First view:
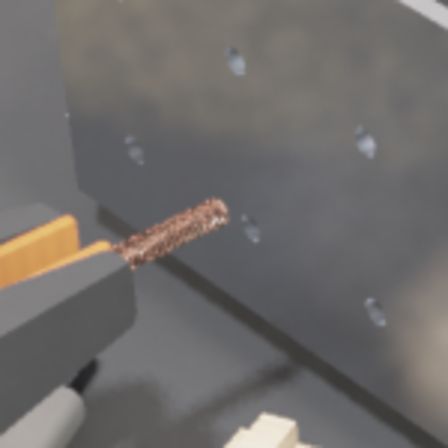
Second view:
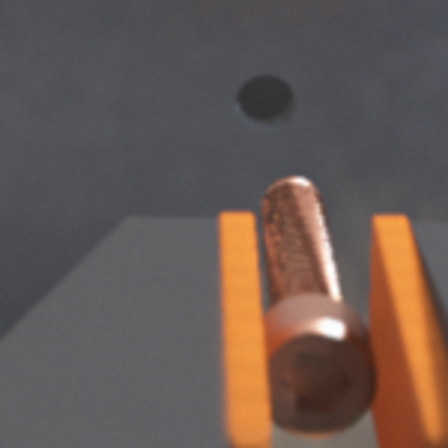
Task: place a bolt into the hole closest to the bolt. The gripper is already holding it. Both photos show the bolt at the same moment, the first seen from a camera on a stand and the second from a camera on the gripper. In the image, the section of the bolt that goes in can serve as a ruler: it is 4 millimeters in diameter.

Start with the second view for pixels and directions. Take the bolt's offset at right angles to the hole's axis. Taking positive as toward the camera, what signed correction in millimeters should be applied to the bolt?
-1 mm

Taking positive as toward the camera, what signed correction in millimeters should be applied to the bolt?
-1 mm

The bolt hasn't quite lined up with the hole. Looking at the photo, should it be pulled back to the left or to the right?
It should be pulled back to the left.
